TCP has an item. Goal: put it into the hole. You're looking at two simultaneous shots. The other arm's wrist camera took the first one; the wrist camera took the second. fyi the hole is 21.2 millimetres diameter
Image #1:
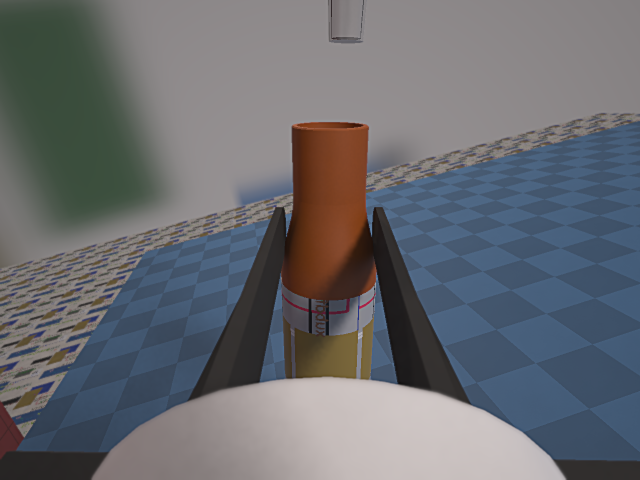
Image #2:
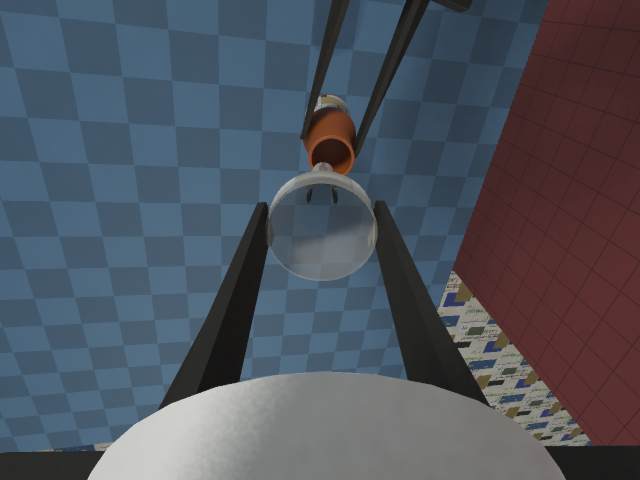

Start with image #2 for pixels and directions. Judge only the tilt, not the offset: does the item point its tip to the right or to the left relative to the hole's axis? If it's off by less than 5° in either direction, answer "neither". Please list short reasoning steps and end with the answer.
Tip at (322, 172)
50 mm back along its center line: (321, 217)
If it were straight, that would be at (324, 217)
The difference has a component of 2.4 px to the left
At about 2.77 px/mm, that's 2.4 / 2.77 = 0.9 mm
Its tail end leans asin(0.9 / 50) = 1° that way, so its tip points to the right
=> neither

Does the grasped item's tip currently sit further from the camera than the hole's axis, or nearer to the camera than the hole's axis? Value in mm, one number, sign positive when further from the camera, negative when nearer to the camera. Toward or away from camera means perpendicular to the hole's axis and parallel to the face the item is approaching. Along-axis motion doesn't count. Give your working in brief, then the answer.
Image #2: tip at (322, 172), hole at (331, 158)
Image #1: tip at (345, 41), hole at (330, 125)
Let g be the gap along the axis, d the offset away from image #2's camera, and s the offset to the right in image #2
s ≈ -4.7 mm
In image #2 it looks 6.1 mm out along the axis: 0.29 g + 0.96 d + 0.04 s = 6.1
In image #1 it looks 23.7 mm out along the axis: 1.0 g + 0.09 d - 0.04 s = 23.7
Solving: g = 23.6 mm, d = -0.6 mm
=> -0.6

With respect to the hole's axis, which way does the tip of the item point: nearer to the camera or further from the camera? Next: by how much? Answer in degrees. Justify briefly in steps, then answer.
Tip at (322, 172)
50 mm back along its center line: (321, 217)
If it were straight, that would be at (324, 217)
The difference has a component of 0.1 px nearer to the camera
At about 2.52 px/mm, that's 0.1 / 2.52 = 0.0 mm
Its tail end leans asin(0.0 / 50) = 0° that way
=> 0°

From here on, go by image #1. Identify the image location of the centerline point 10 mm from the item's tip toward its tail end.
(347, 2)

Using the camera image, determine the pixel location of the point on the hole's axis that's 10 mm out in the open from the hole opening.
(330, 91)

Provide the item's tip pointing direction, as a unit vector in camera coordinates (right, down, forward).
[-0.02, 0.93, 0.36]

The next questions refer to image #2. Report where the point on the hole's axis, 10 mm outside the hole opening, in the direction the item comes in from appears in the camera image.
(331, 164)

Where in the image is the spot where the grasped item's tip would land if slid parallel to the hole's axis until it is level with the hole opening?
(322, 158)

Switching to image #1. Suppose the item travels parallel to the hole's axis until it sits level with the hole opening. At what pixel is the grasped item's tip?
(344, 124)
